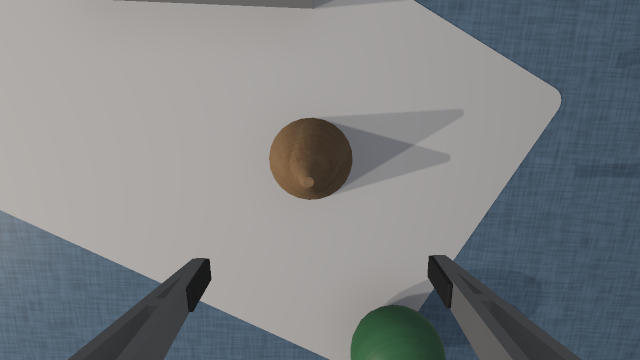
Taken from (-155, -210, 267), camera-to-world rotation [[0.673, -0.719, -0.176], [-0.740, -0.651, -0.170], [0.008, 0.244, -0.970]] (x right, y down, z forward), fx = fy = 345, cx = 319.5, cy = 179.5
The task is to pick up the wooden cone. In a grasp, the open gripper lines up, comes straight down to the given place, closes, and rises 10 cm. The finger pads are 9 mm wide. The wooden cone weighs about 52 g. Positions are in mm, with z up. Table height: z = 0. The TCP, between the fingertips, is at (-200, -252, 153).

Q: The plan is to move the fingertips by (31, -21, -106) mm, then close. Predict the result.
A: A finger hits the wooden cone on the way in.

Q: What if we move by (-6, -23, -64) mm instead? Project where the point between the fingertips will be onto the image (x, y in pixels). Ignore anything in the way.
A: (342, 243)

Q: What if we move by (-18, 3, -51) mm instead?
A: (290, 238)

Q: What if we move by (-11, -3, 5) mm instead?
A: (305, 301)

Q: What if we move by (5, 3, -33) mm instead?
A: (320, 219)

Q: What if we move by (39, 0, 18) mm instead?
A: (408, 207)

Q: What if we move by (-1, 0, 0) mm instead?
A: (317, 269)

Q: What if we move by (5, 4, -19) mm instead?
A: (319, 231)
